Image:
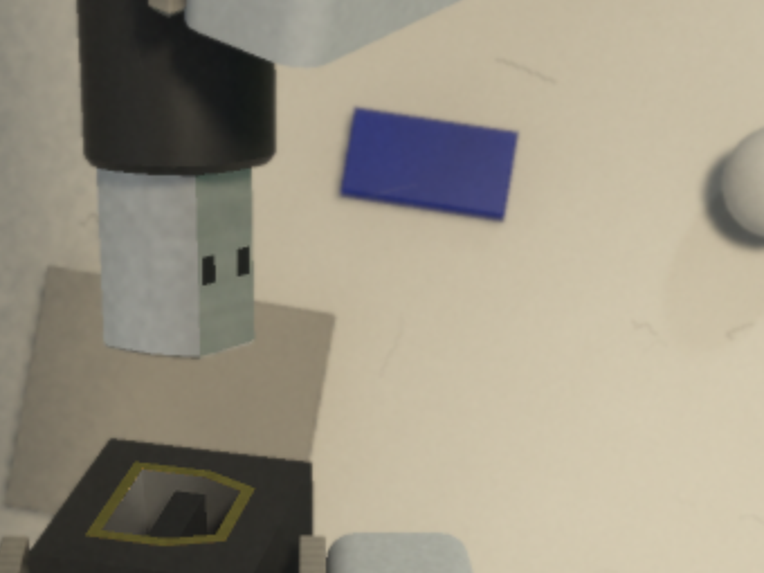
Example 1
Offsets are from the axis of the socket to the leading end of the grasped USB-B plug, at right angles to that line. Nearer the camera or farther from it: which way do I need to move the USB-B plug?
Nearer the camera.

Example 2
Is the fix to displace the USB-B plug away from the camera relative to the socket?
No

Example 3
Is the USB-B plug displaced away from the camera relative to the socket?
Yes

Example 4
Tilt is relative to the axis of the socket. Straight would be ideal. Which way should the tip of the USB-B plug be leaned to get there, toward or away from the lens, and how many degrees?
Away from the lens, 13°

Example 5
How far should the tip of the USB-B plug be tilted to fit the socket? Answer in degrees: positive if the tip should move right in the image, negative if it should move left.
+2°

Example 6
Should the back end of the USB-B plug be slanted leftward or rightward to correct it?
It should be slanted leftward.

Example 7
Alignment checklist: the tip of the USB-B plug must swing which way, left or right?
right

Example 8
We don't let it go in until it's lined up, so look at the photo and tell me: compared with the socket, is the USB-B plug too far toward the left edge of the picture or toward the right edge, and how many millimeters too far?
Toward the right edge, 1.4 mm

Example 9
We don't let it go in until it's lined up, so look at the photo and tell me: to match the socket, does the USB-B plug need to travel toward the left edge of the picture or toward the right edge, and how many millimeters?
Toward the left edge, 1.4 mm
